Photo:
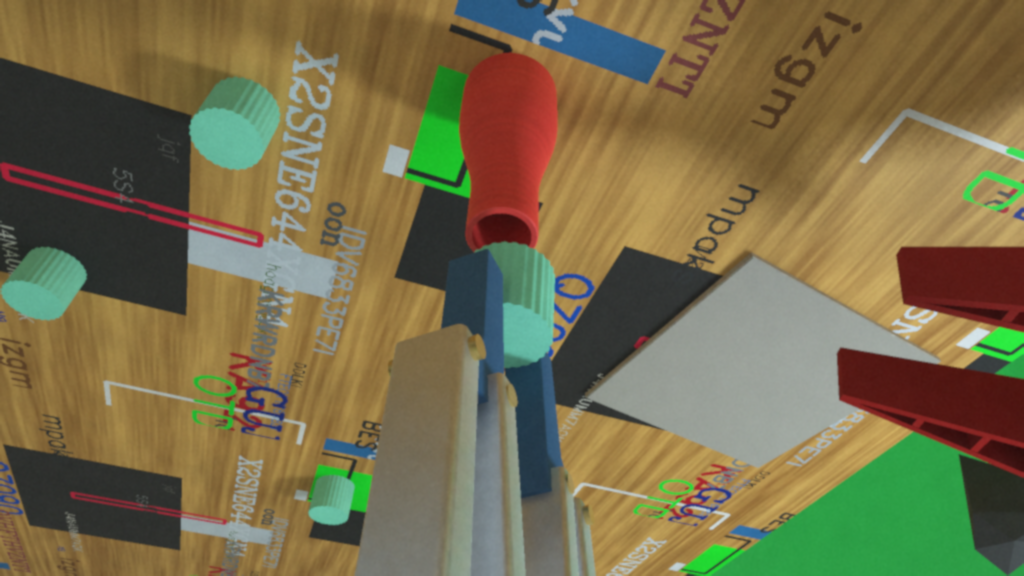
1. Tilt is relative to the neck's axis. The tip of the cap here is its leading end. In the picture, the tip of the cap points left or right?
right
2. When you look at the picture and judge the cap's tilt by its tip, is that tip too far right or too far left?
The tip is too far right.
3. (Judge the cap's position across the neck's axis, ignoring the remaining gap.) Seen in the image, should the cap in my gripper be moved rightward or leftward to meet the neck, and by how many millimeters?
Leftward, 2 mm
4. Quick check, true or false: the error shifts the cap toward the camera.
False
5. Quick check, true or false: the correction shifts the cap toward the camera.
True
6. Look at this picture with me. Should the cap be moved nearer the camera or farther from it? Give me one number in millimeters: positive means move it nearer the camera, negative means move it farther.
+4 mm
